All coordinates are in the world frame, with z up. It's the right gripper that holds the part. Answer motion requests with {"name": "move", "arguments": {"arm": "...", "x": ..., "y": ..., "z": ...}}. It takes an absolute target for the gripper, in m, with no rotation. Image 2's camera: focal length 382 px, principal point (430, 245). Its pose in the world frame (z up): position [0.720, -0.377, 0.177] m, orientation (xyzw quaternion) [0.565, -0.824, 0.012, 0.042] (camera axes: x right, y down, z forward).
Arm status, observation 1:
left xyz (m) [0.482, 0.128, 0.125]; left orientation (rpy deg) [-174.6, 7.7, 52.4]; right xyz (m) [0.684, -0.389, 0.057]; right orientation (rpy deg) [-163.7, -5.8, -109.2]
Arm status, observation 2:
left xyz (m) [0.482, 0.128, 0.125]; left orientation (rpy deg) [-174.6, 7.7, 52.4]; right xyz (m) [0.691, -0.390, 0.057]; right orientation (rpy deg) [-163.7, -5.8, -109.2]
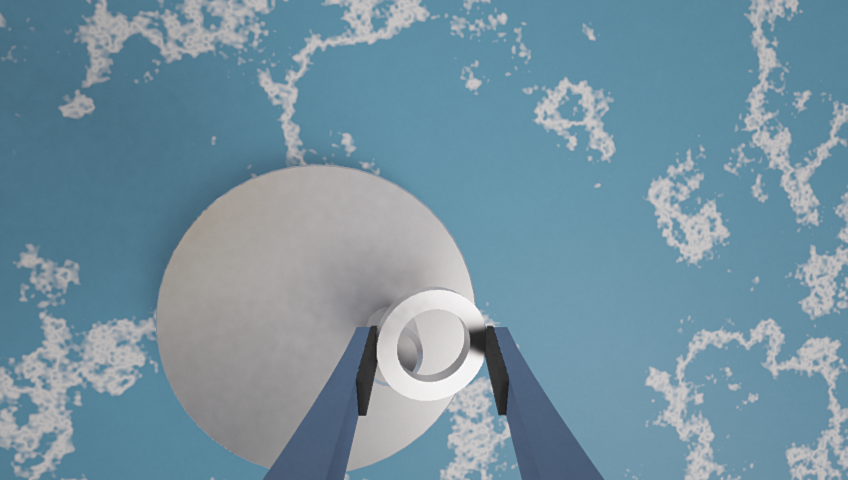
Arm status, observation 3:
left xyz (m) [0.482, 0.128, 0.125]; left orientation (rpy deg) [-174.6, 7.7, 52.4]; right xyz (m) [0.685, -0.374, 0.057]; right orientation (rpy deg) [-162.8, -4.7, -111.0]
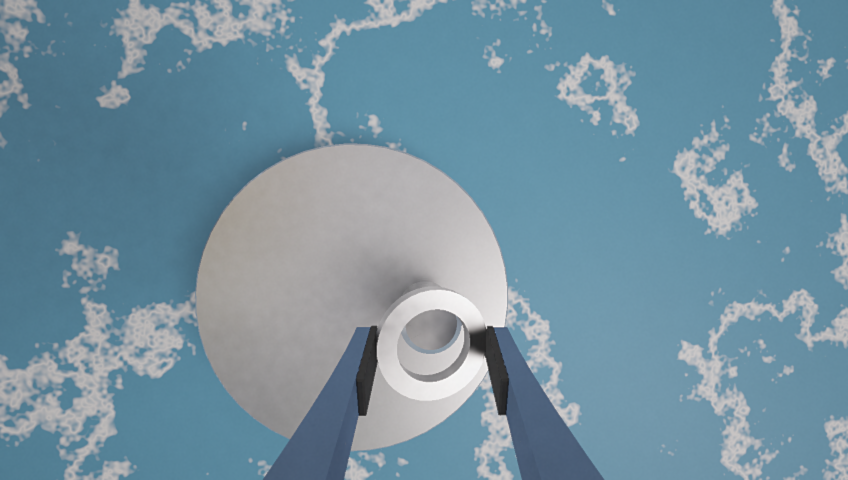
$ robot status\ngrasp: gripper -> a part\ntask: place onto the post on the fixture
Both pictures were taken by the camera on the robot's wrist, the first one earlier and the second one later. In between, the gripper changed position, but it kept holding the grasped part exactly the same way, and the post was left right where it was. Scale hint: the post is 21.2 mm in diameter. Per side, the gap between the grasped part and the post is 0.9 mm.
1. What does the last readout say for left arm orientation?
[-174.6, 7.7, 52.4]
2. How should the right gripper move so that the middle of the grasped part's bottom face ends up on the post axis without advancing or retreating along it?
{"name": "move", "arguments": {"arm": "right", "x": 0.688, "y": -0.376, "z": 0.057}}
